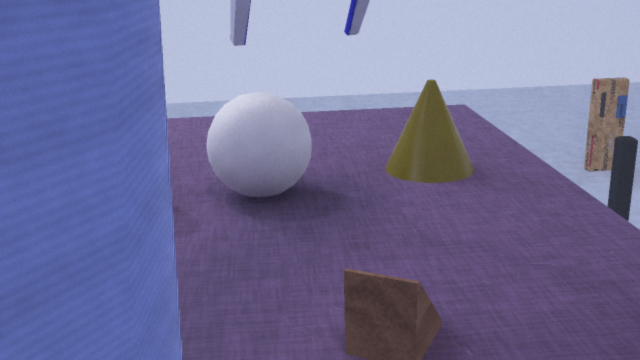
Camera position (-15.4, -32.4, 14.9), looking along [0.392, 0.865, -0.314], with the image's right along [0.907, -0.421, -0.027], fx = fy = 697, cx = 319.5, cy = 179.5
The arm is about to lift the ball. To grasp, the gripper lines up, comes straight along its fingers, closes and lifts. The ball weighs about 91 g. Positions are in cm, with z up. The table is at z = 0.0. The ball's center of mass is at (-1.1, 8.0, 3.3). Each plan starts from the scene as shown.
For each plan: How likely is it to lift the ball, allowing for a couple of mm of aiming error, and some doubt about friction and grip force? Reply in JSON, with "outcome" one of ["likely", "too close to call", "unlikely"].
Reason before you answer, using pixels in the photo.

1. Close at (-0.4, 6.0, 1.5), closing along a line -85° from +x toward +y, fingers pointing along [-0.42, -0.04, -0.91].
Open fingertips: (262, 167) and (306, 192)
Their height above the table: 1.5 cm
Way in: a finger hits the ball at (282, 104).
Answer: {"outcome": "unlikely"}

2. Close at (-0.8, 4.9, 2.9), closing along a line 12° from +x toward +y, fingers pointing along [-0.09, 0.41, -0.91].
Open fingertips: (241, 172) and (323, 152)
Their height above the table: 2.9 cm
Way in: clear.
The fingers overlap it by 0.7 cm from their tips.
They meet a corner or a slope.
That's too steep for friction to hold.
Answer: {"outcome": "unlikely"}
